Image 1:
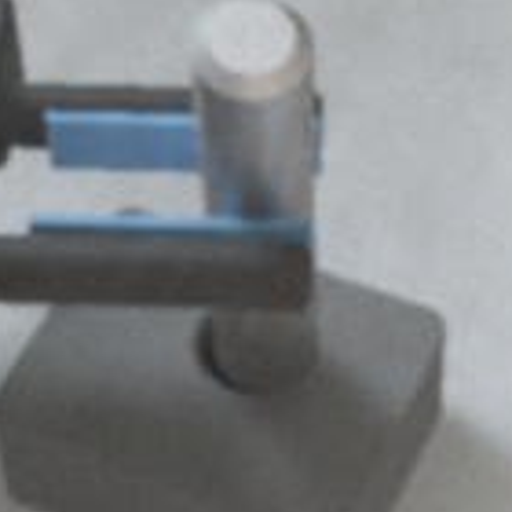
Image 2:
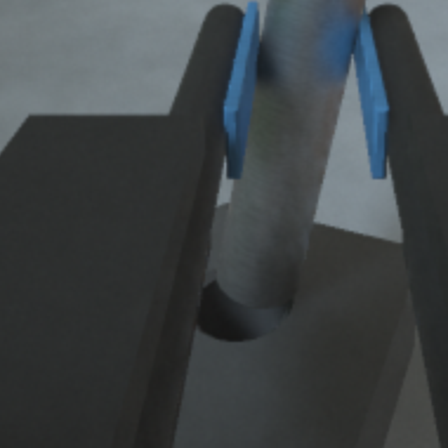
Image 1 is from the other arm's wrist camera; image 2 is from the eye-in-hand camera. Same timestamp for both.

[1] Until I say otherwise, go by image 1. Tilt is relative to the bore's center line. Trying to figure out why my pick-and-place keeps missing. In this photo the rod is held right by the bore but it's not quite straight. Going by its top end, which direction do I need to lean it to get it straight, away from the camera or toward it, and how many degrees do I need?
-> Away from the camera, 11°

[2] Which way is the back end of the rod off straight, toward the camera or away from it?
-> Toward the camera, by 11°.

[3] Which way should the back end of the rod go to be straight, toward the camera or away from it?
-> Away from the camera, by 11°.

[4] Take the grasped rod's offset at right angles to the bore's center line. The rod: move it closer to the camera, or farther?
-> Farther

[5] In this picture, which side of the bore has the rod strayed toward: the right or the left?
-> It has strayed toward the right.
